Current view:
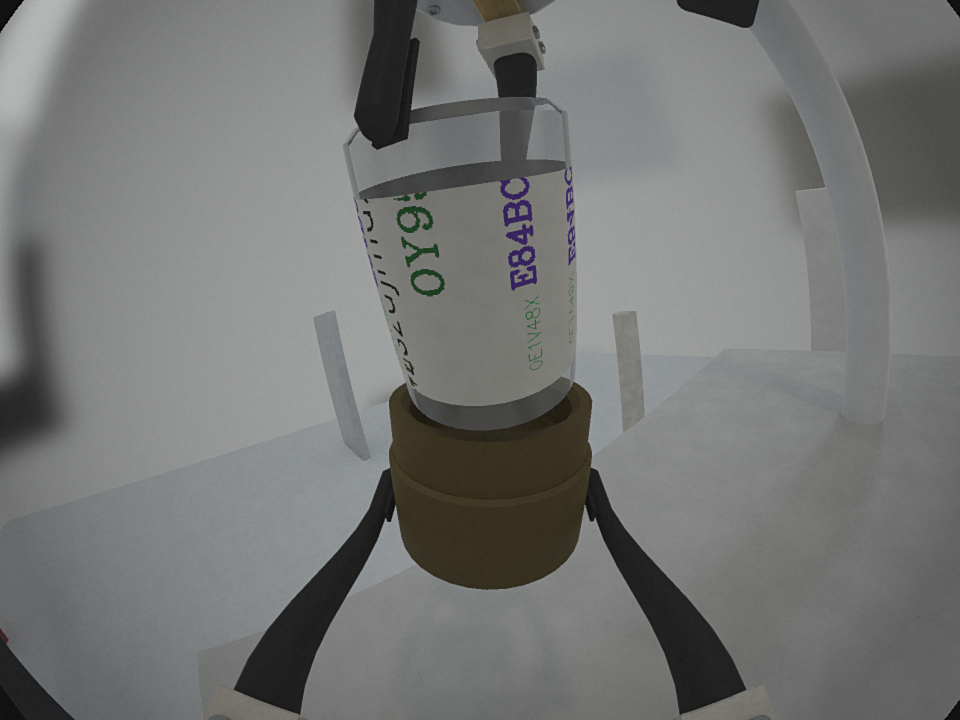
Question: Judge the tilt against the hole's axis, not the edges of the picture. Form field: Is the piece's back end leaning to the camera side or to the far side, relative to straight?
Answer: The back end leans 20° to the camera side.
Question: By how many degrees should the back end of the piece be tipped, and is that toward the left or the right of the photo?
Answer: 7°, toward the right.
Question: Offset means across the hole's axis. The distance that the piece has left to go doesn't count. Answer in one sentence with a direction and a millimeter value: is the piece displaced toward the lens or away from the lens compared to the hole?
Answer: It is displaced 10 mm toward the lens.
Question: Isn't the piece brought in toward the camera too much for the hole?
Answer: Yes
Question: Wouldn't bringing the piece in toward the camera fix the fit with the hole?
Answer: No
